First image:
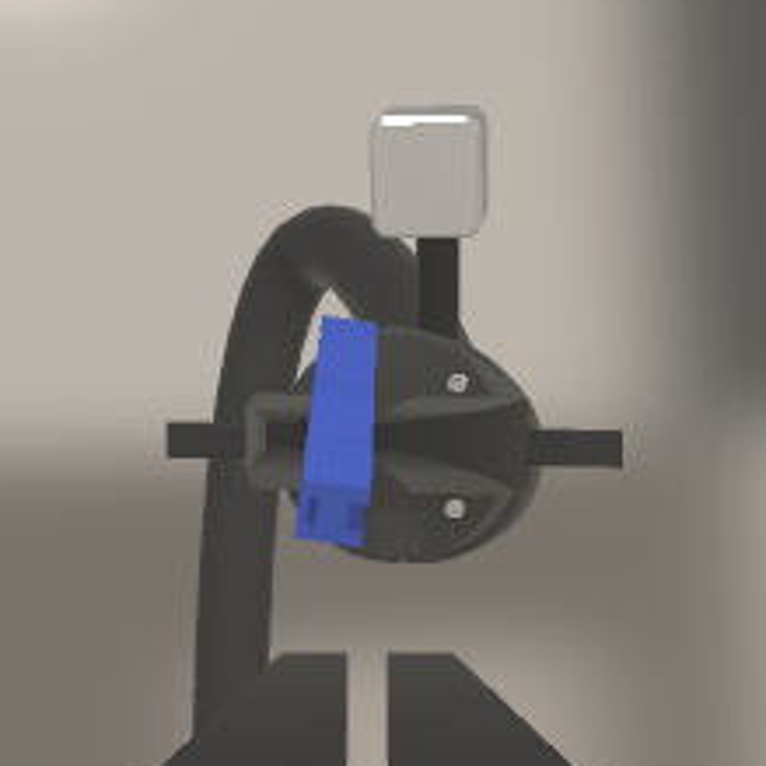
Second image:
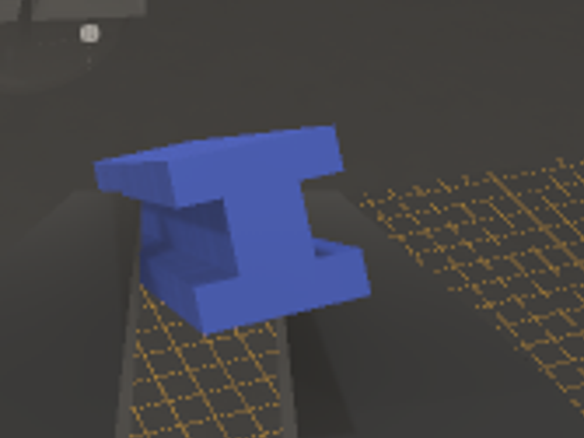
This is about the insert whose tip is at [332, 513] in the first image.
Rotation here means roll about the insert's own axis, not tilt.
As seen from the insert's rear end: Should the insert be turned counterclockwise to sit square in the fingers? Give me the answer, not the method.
no

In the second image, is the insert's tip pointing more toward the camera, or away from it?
away
